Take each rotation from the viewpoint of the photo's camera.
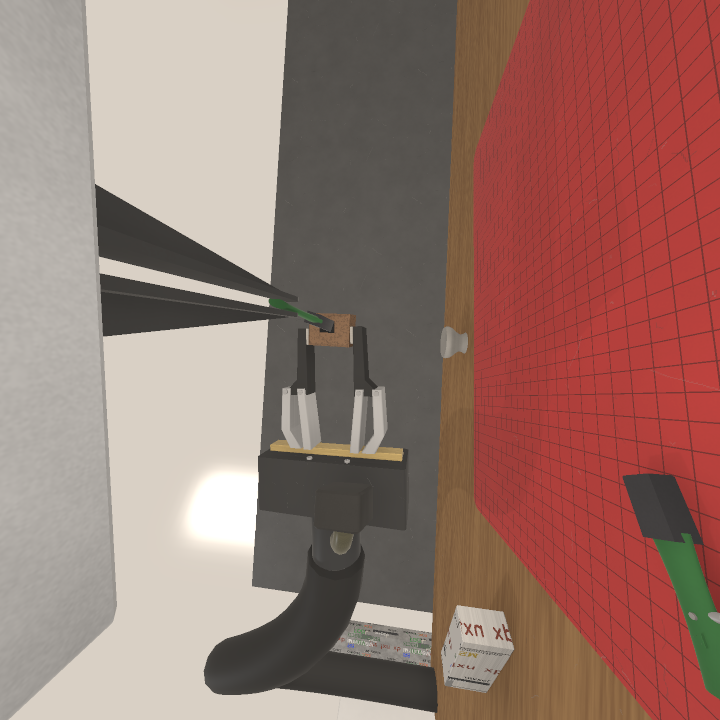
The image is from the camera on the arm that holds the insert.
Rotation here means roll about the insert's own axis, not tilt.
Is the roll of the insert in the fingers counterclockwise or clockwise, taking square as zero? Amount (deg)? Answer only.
clockwise, 14.3°
